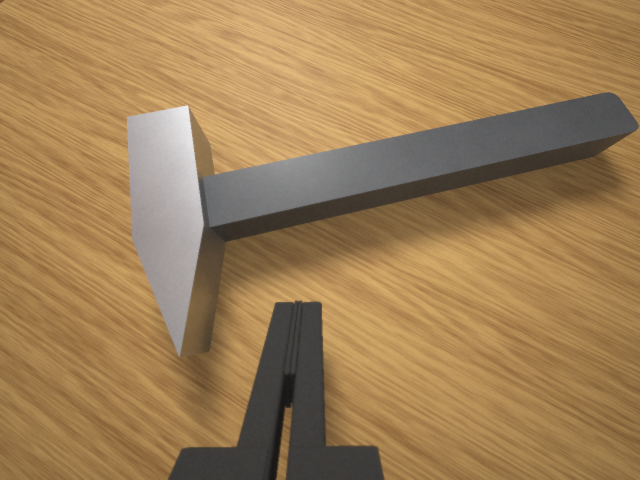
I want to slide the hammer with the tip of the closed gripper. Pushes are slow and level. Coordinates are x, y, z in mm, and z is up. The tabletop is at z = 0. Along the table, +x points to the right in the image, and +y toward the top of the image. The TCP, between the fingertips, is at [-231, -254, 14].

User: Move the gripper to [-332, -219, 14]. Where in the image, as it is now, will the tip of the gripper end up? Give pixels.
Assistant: [82, 236]

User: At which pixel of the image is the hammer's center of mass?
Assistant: [210, 202]

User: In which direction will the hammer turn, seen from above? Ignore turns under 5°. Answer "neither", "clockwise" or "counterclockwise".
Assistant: clockwise

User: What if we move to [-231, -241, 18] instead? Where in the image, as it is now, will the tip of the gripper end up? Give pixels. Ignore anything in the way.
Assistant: [299, 280]

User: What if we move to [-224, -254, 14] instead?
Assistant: [313, 313]

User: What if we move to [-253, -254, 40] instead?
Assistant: [229, 309]
